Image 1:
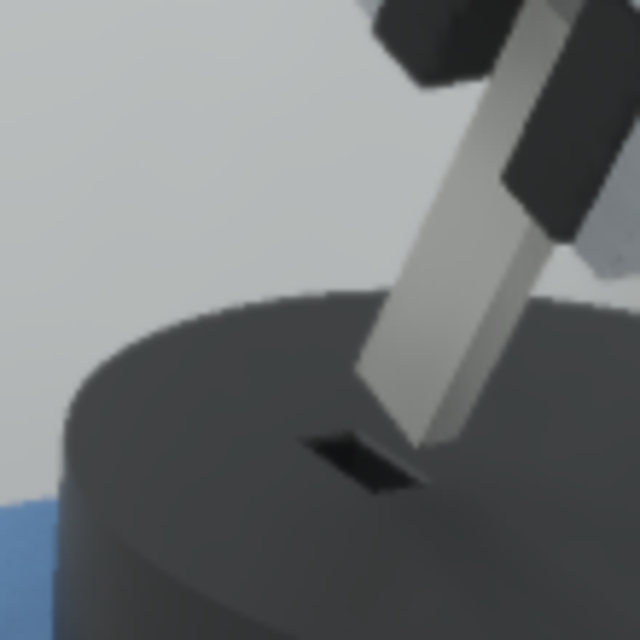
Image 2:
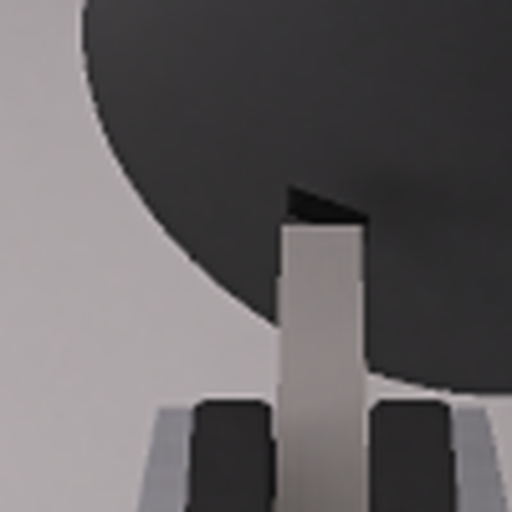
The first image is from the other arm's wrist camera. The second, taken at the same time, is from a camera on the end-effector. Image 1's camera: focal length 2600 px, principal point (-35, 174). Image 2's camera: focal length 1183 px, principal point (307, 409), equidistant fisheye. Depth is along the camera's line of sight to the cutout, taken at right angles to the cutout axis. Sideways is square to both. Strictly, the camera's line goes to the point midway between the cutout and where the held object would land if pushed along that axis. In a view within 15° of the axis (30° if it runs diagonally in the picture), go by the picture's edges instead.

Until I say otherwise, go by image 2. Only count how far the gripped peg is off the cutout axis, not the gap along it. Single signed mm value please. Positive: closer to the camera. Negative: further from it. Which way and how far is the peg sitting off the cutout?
3

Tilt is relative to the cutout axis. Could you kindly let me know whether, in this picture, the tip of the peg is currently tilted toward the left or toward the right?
The tip is tilted toward the left.

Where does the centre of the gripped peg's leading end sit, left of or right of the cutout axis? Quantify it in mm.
right, 1 mm

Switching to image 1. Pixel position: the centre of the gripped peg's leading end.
(405, 403)

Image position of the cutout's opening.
(365, 461)

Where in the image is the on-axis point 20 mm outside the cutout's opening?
(389, 227)

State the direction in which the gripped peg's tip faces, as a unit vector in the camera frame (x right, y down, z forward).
[-0.22, 0.73, 0.64]

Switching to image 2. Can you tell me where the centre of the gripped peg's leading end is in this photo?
(320, 236)

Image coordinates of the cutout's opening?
(327, 217)

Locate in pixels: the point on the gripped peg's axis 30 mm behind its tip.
(321, 457)

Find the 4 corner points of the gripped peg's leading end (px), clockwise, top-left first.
(281, 224), (360, 224), (359, 248), (282, 248)

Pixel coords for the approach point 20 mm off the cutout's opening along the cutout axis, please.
(252, 332)

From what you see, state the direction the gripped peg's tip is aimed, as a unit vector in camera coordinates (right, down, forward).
[0.00, -0.82, 0.57]

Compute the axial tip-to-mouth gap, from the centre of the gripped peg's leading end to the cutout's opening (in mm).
5 mm

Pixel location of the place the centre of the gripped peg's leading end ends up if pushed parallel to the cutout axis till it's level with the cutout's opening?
(339, 207)

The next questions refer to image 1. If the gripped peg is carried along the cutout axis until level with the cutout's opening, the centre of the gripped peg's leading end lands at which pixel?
(399, 463)

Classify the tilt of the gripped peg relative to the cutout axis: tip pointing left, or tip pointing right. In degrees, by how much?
left, 14.4°

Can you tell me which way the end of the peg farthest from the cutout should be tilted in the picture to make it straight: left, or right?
Left

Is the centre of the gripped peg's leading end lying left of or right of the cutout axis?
right

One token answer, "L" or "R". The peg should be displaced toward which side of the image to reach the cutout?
L
